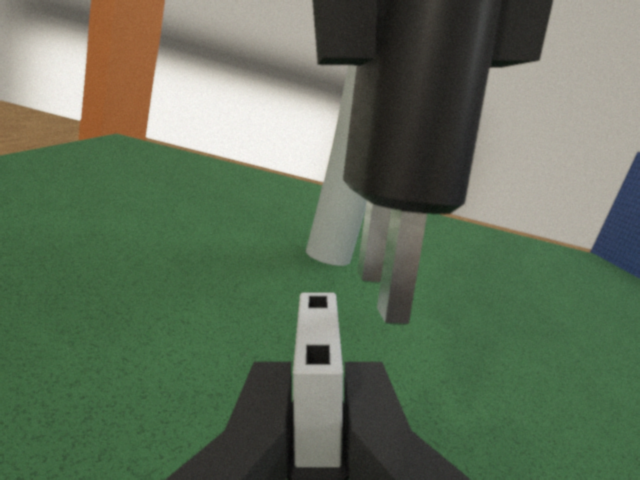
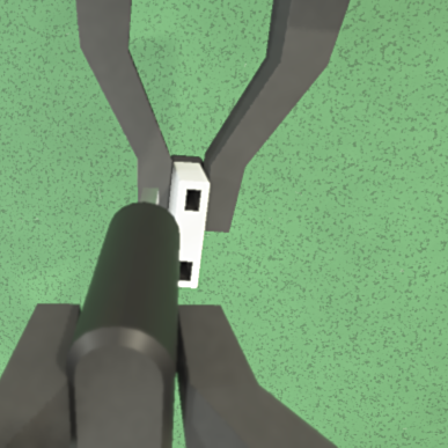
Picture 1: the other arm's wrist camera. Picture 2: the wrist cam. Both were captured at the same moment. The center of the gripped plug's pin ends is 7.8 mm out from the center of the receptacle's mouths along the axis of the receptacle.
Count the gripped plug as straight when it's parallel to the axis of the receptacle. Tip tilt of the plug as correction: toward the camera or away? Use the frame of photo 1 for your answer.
As correction, the tip should be tilted 6° away from the camera.
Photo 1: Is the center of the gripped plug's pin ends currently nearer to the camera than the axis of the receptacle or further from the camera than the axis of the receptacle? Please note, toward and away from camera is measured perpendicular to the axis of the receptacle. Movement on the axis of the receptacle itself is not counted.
nearer
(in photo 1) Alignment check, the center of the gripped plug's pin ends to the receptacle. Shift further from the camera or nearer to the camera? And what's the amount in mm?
further, 2 mm
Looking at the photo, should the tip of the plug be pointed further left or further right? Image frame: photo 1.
It should be pointed further right.
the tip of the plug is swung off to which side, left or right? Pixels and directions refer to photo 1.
left
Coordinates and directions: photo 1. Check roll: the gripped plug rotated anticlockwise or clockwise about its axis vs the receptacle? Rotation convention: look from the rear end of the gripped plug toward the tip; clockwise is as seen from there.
anticlockwise
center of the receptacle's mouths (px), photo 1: [318, 325]
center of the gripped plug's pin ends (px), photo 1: [378, 296]
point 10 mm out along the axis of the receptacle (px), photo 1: [318, 279]
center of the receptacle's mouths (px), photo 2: [188, 236]
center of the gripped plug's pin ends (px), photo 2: [150, 235]
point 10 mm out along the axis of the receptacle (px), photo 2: [193, 251]
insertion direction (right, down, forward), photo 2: [0.00, -0.28, 0.96]
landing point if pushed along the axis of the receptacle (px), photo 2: [148, 224]
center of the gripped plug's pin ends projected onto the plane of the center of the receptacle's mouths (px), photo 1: [377, 332]
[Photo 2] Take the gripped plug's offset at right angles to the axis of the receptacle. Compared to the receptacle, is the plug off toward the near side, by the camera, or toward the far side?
Toward the near side, 6 mm.
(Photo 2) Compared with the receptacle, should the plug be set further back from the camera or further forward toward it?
Further back
